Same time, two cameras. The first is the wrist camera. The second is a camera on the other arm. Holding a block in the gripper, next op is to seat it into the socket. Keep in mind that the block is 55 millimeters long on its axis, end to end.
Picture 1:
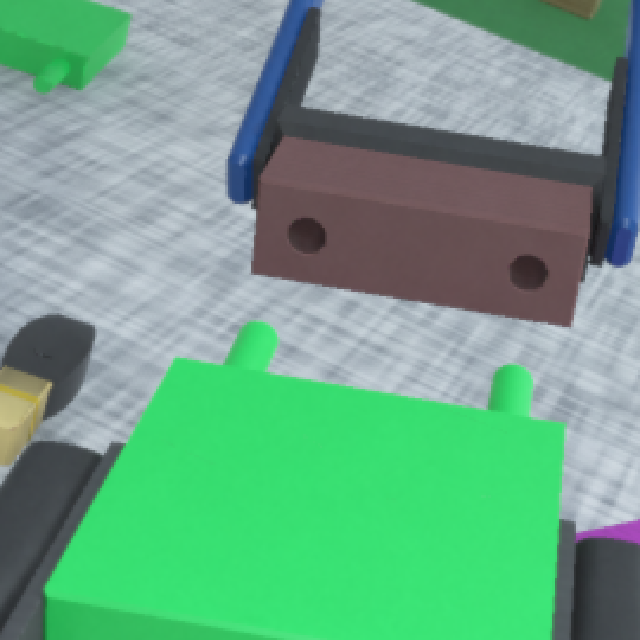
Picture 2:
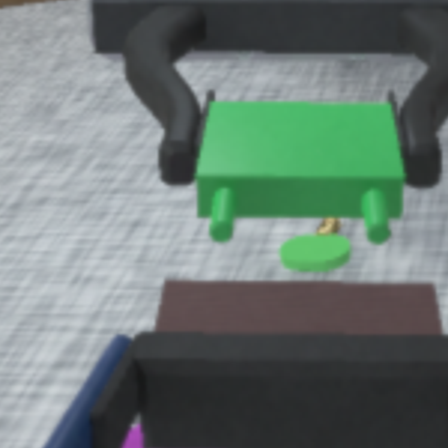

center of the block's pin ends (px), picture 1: (385, 358)
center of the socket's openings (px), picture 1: (416, 255)
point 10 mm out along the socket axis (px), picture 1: (406, 288)
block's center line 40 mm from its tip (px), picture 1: (322, 569)
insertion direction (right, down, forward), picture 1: [0.10, -0.40, 0.91]
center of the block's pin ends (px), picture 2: (299, 234)
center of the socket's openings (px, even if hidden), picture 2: (298, 316)
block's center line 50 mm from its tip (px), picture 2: (300, 129)
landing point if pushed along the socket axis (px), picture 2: (298, 316)
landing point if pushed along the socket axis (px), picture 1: (416, 255)
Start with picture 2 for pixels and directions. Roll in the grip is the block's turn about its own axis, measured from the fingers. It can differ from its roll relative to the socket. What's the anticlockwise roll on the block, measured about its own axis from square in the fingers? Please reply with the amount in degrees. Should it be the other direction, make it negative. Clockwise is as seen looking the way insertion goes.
0
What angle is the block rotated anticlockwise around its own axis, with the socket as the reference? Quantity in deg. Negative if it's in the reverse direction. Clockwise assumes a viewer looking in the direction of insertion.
0
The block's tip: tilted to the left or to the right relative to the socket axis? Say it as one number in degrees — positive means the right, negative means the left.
0
